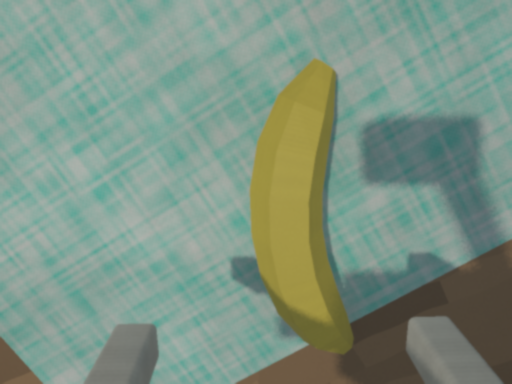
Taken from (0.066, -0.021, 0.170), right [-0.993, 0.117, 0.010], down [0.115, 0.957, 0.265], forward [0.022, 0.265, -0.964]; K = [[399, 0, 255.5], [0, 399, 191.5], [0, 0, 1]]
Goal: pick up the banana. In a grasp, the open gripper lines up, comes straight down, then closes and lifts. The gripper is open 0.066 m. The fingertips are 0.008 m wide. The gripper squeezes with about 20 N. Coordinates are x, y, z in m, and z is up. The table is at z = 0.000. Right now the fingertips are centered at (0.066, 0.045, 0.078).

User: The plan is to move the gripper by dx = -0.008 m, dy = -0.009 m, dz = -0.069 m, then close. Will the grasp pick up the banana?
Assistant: Yes.

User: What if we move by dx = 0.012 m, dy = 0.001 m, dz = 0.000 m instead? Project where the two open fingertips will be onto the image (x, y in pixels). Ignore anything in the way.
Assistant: (113, 348) and (360, 343)

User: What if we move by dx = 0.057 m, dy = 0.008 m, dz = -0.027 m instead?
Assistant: (13, 329) and (208, 325)

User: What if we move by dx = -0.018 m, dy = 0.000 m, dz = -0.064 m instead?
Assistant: (235, 240) and (393, 237)
